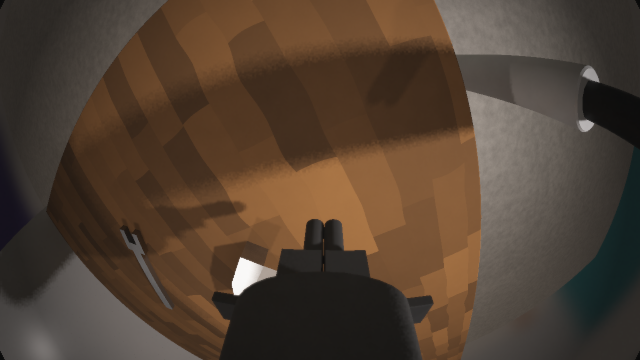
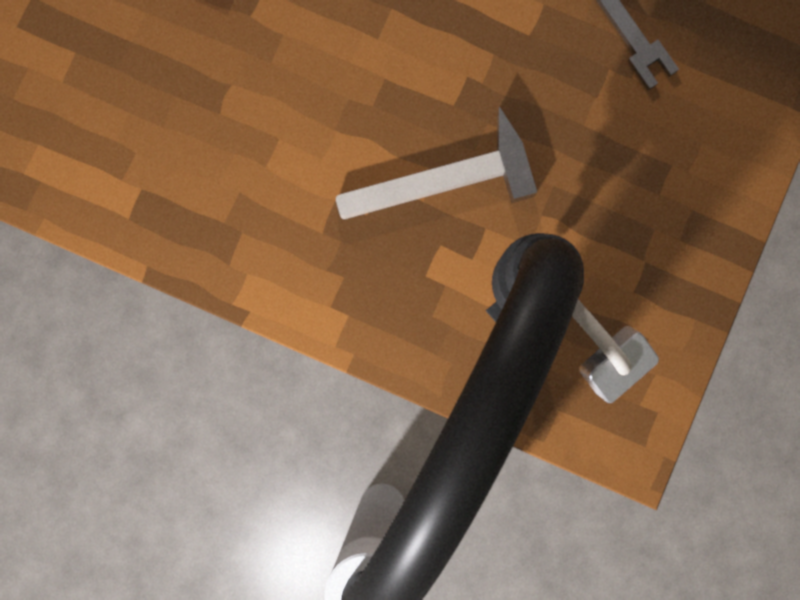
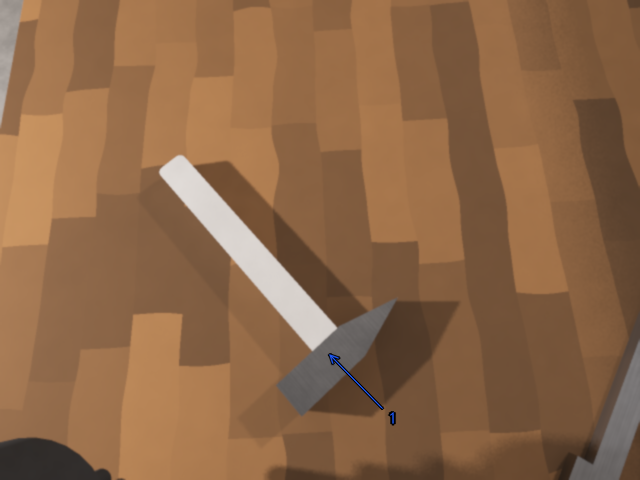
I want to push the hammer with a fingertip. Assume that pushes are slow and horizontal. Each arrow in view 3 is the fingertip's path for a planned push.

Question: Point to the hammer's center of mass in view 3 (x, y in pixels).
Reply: [323, 344]
